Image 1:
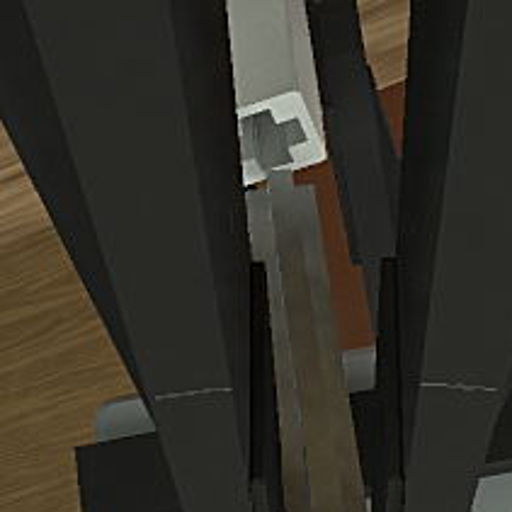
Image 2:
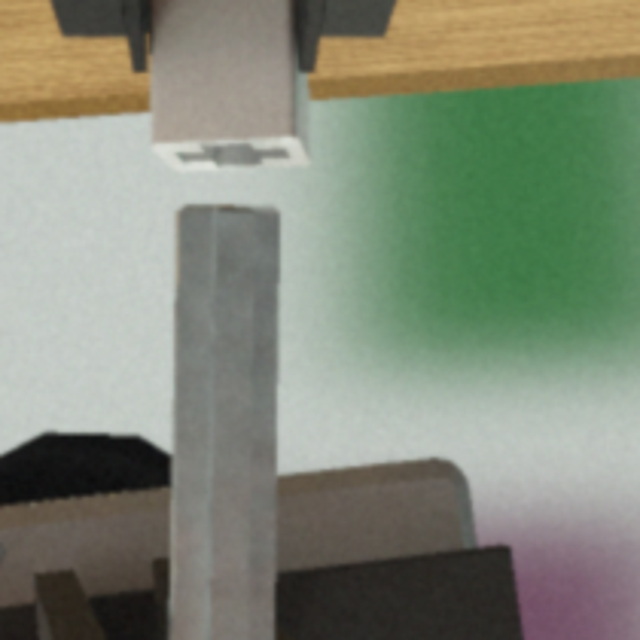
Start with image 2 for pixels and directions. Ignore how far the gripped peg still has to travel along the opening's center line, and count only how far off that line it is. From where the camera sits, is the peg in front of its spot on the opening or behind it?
in front
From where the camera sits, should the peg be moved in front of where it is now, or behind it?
behind
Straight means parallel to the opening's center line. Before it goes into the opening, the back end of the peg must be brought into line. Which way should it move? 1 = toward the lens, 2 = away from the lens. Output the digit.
1
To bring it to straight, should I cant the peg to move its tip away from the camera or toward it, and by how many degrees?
Tip away from the camera, 10°
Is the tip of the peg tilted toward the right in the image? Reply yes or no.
yes
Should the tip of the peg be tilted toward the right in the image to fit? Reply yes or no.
no
